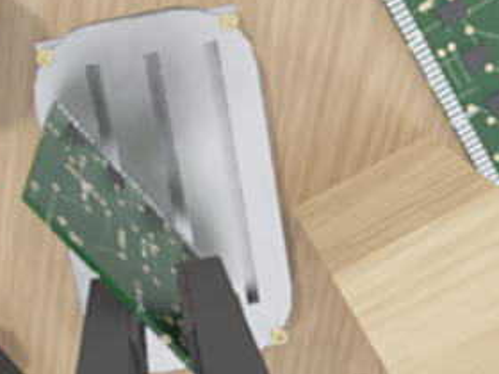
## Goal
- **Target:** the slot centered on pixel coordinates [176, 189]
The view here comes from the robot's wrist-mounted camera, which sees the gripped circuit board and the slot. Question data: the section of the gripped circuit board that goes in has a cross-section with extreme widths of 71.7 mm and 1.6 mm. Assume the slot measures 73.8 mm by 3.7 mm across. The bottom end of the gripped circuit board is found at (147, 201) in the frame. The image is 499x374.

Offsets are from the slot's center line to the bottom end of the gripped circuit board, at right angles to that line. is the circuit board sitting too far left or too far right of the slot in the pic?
too far left
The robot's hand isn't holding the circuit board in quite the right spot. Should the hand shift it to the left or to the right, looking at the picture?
It should shift it to the right.
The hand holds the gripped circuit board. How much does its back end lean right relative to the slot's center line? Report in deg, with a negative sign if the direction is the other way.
0
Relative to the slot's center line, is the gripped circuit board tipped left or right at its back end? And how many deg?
0 deg
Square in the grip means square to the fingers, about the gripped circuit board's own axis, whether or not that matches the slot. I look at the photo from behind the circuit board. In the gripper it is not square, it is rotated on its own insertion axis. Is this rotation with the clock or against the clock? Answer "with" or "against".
against
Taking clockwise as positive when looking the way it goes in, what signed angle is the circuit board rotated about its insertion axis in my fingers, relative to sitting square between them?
-31°
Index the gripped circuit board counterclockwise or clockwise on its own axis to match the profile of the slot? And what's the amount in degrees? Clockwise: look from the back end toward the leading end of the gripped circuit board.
31 deg clockwise
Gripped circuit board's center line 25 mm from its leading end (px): (152, 239)
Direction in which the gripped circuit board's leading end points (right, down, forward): [0.00, -0.25, 0.97]
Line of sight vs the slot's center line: 20 deg
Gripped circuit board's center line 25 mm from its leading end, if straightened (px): (152, 239)
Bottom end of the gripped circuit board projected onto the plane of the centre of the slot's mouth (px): (147, 196)
